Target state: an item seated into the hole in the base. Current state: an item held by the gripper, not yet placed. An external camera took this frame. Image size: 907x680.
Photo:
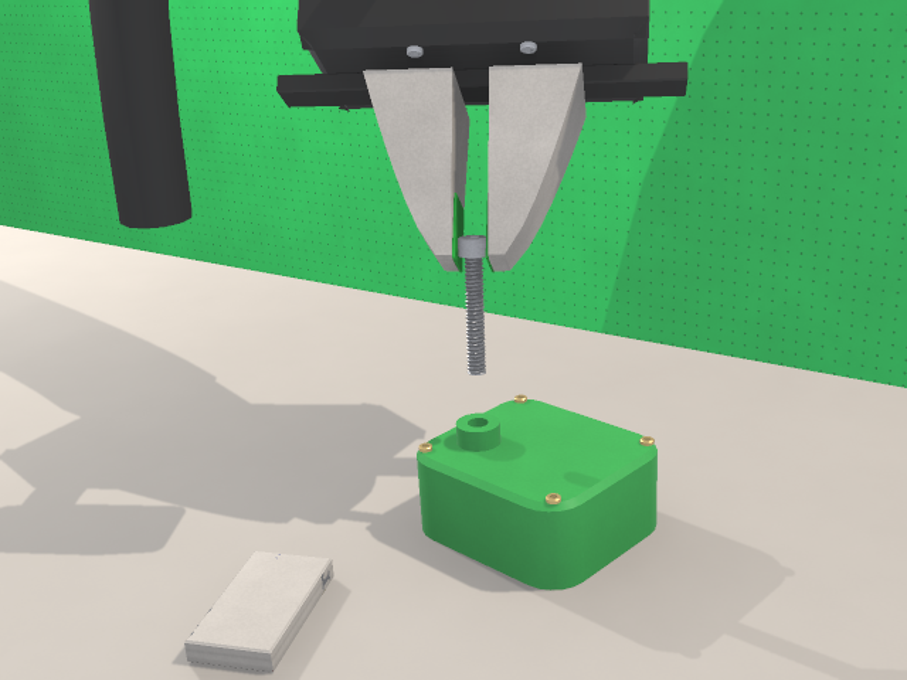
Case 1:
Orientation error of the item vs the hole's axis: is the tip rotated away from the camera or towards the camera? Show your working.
If it were straight, the item would be seen about 67° from end-on
It's seen about 75° from end-on
Its rear end leans 75 - 67 = 8° away from the camera, so its tip points towards the camera
So: Towards
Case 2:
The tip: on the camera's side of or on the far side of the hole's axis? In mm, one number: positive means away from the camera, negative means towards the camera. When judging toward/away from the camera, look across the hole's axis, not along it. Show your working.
Tip at (476, 373), hole at (477, 422)
Gap along the axis ≈ 16.8 mm
Pushed straight in, it lands at (479, 421)
Its miss has a component of 0.6 px away from the camera
Scale that way ≈ 1.38 px/mm
Offset = 0.6 / 1.38 = 0.4 mm
So: +0.4
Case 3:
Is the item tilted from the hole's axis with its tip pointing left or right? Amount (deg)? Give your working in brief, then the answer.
Tip at (476, 373)
30 mm back along its center line: (474, 278)
If it were straight, that would be at (471, 281)
The difference has a component of 2.6 px right
At about 3.3 px/mm, that's 2.6 / 3.3 = 0.8 mm
Its rear end leans asin(0.8 / 30) = 2° that way, so its tip points left
So: Left, 2°
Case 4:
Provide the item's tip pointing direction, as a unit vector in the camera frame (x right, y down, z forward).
[0.03, 0.97, 0.23]
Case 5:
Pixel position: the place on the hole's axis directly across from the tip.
(475, 373)
